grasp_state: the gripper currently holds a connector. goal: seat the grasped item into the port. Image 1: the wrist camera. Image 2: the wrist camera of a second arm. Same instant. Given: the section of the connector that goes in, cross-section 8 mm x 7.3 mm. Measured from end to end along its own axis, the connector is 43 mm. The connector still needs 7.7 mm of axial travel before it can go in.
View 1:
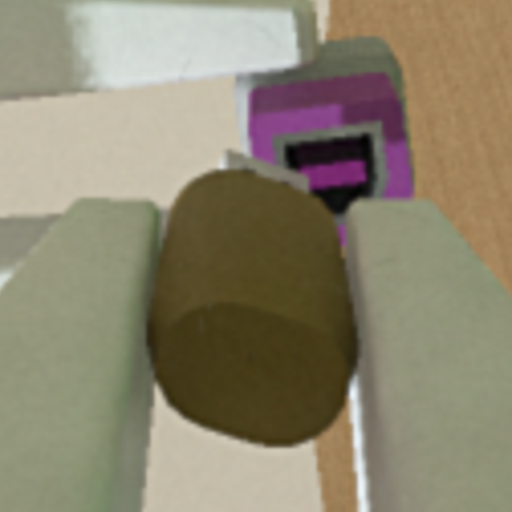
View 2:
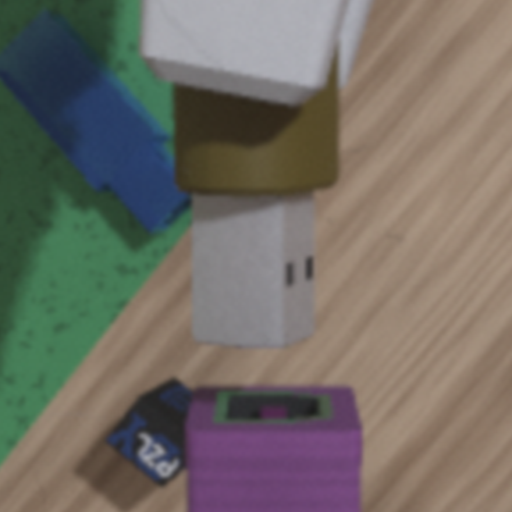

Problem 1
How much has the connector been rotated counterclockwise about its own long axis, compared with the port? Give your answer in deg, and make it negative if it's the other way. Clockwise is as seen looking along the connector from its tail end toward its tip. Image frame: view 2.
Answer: -27
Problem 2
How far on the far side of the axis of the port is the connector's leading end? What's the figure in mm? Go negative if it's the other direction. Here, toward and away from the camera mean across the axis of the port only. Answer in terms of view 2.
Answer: -7.6
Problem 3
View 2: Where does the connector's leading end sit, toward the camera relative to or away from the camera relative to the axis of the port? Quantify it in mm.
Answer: toward, 7.6 mm
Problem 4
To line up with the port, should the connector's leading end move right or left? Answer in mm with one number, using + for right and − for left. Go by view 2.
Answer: 1.3
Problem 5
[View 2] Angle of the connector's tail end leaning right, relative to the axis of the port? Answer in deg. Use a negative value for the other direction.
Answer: 0
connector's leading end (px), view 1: [253, 196]
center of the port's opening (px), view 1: [332, 177]
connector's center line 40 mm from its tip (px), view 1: [252, 361]
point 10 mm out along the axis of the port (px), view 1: [338, 206]
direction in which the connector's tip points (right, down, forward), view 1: [0.02, -0.08, 1.00]
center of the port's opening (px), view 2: [273, 407]
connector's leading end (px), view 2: [258, 338]
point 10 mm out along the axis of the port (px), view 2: [273, 293]
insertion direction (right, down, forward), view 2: [0.00, 0.99, 0.15]
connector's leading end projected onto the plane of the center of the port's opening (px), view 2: [258, 431]
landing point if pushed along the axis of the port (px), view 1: [253, 175]
